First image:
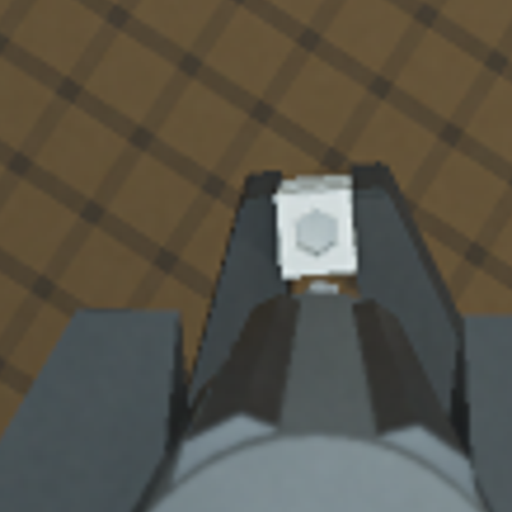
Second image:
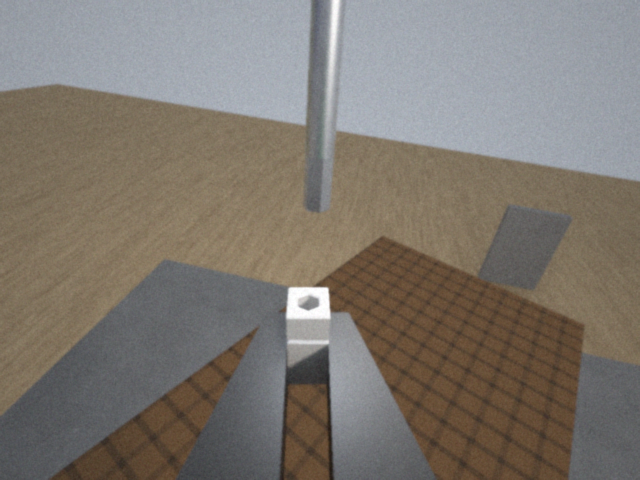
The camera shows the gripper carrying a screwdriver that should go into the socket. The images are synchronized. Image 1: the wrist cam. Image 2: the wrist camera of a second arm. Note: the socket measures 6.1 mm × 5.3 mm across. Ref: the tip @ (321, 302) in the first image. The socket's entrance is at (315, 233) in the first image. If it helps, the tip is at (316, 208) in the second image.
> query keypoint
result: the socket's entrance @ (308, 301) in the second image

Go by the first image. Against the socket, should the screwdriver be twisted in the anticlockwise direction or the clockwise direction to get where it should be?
clockwise
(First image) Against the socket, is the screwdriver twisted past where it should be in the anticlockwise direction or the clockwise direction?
anticlockwise
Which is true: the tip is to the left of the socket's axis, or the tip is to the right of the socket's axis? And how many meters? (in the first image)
0.002 m right
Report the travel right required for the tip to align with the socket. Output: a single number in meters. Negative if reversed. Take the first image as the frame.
-0.002
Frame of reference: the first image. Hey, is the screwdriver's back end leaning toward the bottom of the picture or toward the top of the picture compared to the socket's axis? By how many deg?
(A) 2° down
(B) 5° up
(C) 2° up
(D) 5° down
B
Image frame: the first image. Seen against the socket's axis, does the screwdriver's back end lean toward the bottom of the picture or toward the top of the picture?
Up
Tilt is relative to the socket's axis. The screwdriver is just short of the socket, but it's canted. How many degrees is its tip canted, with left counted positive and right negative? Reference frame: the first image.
+2°
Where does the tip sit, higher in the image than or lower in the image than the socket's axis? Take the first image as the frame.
Lower
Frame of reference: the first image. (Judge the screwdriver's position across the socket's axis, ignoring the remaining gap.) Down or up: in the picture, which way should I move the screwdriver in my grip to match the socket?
up
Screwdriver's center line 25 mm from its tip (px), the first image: (320, 322)
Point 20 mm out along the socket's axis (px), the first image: (308, 253)
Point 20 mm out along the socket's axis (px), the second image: (308, 226)
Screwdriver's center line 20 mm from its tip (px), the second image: (322, 94)
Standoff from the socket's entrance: 0.026 m
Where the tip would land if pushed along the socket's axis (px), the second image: (314, 315)
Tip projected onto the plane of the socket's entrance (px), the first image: (328, 269)
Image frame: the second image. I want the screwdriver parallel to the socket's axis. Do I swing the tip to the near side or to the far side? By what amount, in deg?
4° to the far side
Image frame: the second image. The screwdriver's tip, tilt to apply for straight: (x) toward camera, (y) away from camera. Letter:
y
